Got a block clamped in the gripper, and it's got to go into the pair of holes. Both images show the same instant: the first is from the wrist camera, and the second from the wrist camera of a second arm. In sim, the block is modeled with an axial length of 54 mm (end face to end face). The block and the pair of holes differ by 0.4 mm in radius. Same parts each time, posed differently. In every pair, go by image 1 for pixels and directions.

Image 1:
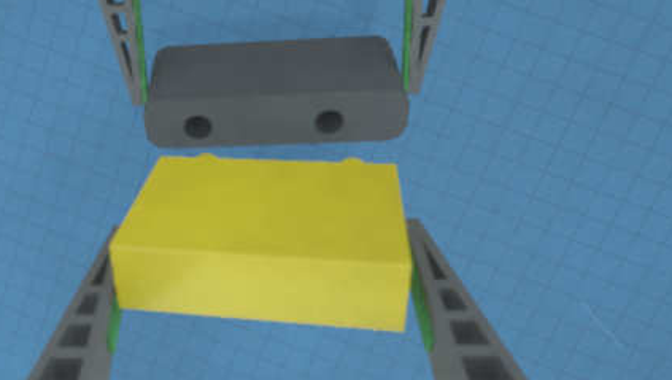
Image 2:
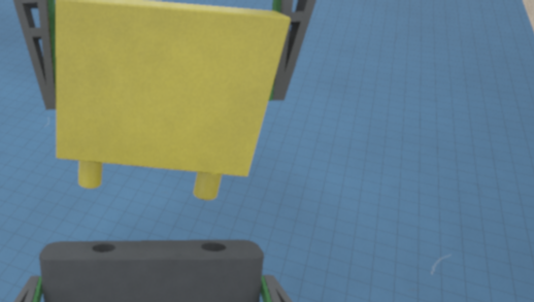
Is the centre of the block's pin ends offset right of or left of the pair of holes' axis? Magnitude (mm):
right, 3.6 mm

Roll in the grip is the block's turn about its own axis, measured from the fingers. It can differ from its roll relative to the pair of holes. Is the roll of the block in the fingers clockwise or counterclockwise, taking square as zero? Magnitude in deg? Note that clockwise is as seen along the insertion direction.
clockwise, 0.8°
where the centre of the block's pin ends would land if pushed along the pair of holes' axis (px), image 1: [275, 121]
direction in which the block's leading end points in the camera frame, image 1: [0.20, -0.46, 0.87]

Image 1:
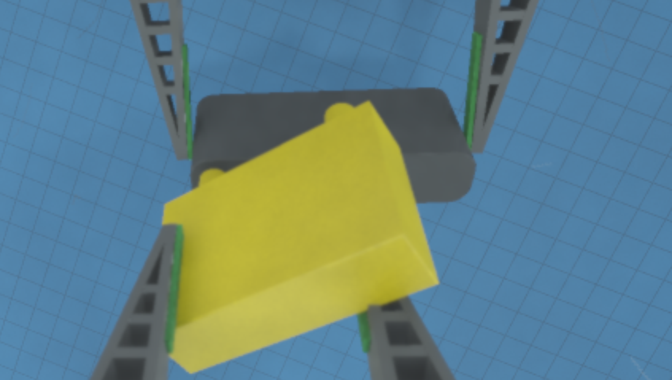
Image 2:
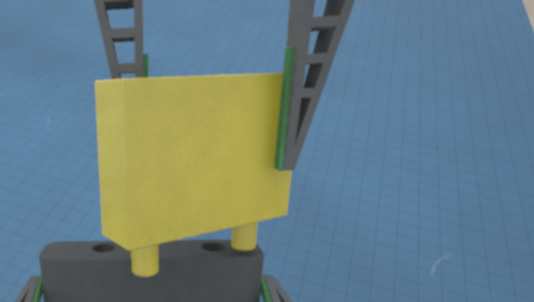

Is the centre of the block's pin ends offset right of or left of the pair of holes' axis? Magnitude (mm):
left, 10.5 mm

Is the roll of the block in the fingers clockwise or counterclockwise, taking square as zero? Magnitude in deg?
counterclockwise, 30.7°
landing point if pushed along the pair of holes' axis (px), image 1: [274, 145]
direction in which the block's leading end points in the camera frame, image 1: [0.06, -0.65, 0.76]

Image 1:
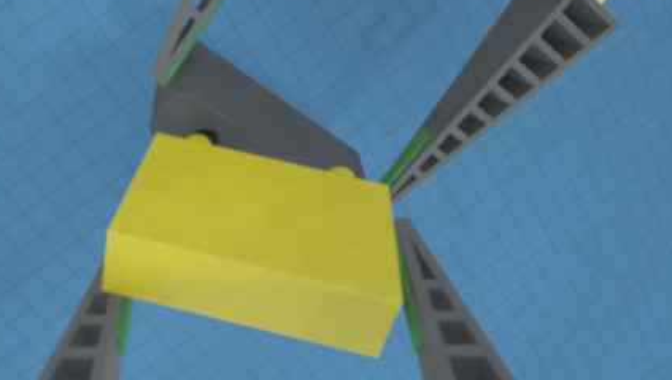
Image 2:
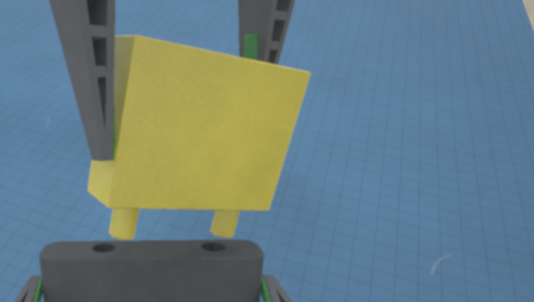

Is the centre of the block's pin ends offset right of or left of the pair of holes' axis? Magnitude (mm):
right, 3.0 mm

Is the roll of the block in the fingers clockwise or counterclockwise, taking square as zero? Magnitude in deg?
clockwise, 13.4°
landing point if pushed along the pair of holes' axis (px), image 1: [266, 145]
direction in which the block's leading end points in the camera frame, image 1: [0.18, -0.51, 0.84]

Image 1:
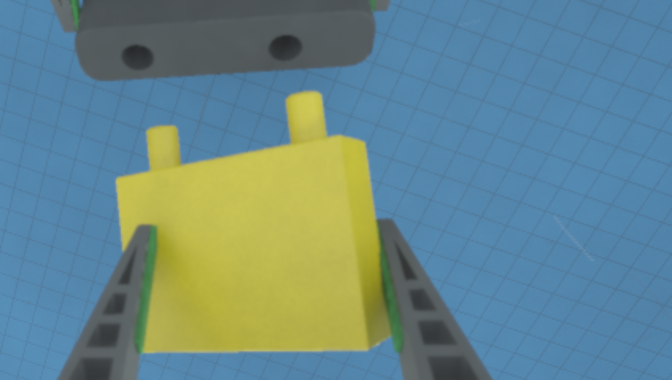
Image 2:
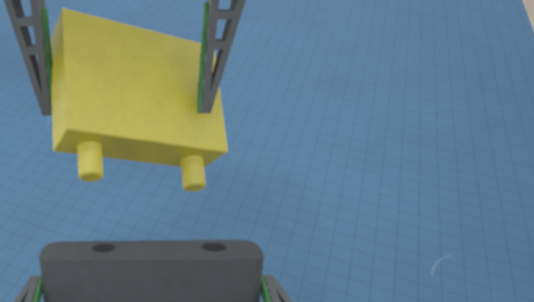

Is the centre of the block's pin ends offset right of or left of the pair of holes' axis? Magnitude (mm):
right, 4.0 mm

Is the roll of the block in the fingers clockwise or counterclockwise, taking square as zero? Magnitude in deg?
counterclockwise, 26.8°
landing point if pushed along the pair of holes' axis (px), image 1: [226, 48]
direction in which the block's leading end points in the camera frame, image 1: [-0.11, -0.99, 0.11]

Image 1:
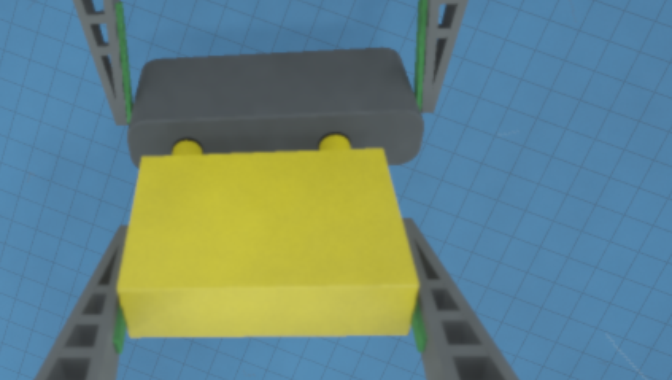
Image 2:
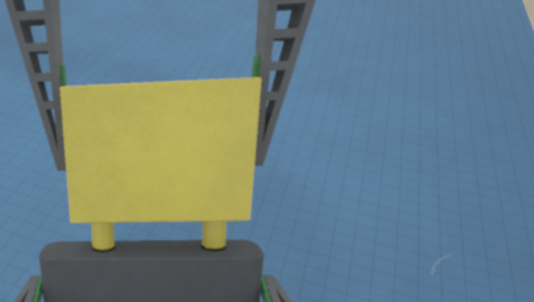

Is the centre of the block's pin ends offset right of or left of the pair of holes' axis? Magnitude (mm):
0.0 mm

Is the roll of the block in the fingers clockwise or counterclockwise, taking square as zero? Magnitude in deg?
0.0°
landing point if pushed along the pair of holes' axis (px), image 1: [260, 147]
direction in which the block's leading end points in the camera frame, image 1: [0.06, -0.65, 0.76]
